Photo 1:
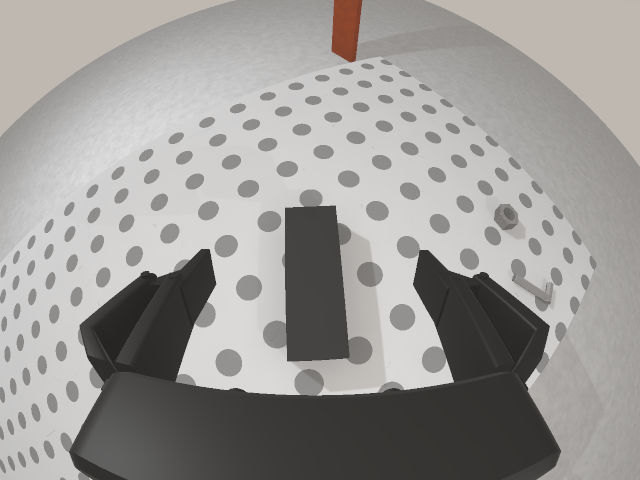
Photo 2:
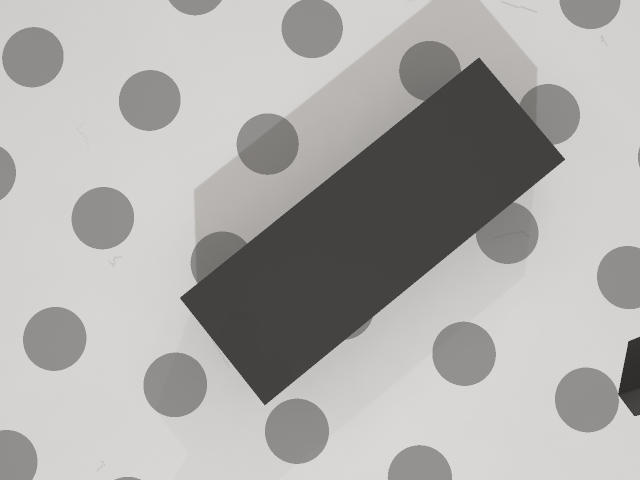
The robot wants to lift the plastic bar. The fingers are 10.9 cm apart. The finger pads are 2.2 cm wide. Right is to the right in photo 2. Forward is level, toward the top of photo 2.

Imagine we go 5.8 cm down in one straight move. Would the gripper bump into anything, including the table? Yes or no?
No
